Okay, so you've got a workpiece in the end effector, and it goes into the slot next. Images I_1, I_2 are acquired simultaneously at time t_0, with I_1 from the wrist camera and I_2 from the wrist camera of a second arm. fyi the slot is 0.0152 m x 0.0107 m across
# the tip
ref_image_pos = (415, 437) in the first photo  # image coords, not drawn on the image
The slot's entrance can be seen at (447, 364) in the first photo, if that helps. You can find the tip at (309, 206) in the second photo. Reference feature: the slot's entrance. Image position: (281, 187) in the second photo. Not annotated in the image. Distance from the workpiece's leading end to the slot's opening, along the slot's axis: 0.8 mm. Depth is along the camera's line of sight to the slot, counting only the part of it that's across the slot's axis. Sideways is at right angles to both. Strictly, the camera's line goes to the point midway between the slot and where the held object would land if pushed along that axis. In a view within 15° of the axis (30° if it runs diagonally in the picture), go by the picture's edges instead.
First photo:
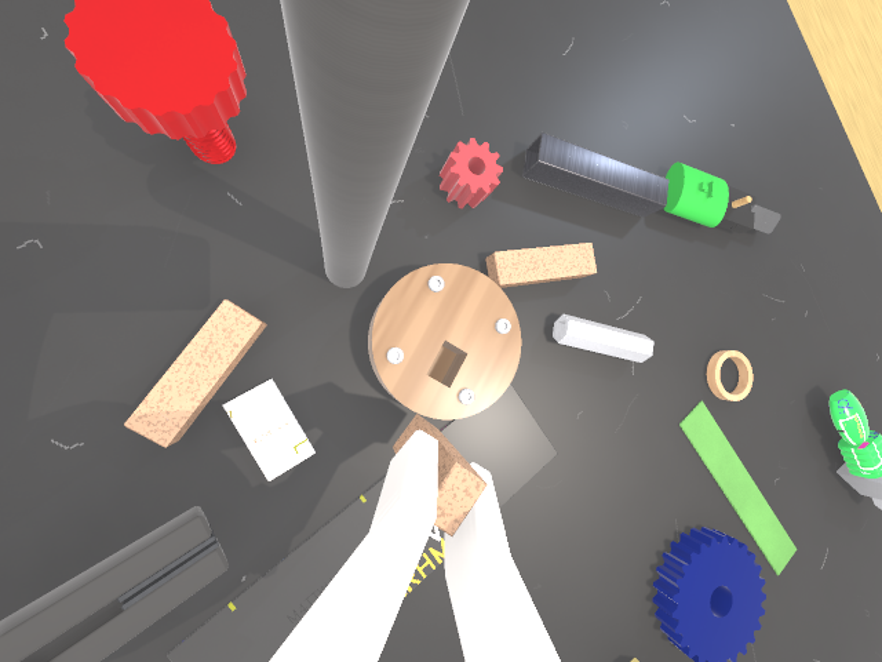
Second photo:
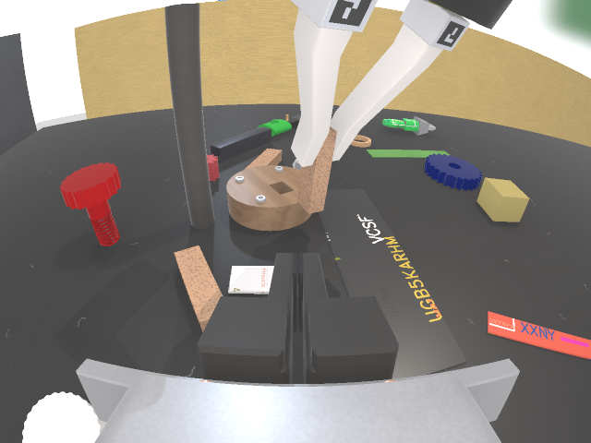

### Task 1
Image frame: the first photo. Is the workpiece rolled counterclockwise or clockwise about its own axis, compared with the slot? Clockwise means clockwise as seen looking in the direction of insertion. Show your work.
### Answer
Across its tip, its midline runs from (404, 452) to (426, 422)
Matched to the slot, that would run from (406, 453) to (424, 420)
So it's rolled about 7° clockwise
So: Clockwise
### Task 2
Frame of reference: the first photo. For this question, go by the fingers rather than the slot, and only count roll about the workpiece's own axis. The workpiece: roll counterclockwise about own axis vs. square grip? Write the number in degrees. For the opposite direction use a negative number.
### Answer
-4
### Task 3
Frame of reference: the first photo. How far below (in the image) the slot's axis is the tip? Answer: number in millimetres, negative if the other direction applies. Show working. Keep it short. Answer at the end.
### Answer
Tip at (415, 437), slot at (447, 364)
Gap along the axis ≈ 0.8 mm
Pushed straight in, it lands at (415, 436)
Its miss has a component of 79.7 px down in the image
Scale that way ≈ 2.69 px/mm
Offset = 79.7 / 2.69 = 29.6 mm
So: 29.6
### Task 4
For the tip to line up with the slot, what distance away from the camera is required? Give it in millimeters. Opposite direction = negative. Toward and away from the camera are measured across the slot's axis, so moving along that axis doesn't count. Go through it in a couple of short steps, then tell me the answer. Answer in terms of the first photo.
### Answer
The first photo: tip at (415, 437), slot at (447, 364)
The second photo: tip at (309, 206), slot at (281, 187)
Let g be the gap along the axis, d the offset away from the first photo's camera, and s the offset downward in the first photo
s ≈ 29.6 mm
In the first photo it looks -10.2 mm out along the axis: 0.29 g + 0.89 d - 0.34 s = -10.2
In the second photo it looks -10.9 mm out along the axis: 0.88 g + 0.28 d - 0.39 s = -10.9
Solving: g = 0.9 mm, d = -0.4 mm
So: 0.4
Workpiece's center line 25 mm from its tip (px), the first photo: (430, 461)
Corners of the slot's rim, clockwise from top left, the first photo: (445, 339), (467, 353), (449, 388), (426, 374)
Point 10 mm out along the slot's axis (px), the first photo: (455, 364)
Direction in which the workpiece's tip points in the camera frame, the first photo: [-0.25, -0.01, 0.97]
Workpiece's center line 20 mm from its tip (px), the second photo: (314, 177)
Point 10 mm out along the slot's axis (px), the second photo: (281, 174)
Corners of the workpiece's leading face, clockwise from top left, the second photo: (298, 201), (311, 198), (322, 210), (308, 214)
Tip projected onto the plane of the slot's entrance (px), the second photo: (309, 207)
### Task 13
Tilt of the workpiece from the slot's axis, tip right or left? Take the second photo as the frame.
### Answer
Left
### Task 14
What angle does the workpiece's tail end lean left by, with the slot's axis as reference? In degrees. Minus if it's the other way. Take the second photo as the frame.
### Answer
-4
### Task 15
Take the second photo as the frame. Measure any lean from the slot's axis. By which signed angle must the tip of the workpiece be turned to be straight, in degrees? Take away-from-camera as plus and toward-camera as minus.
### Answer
-3°
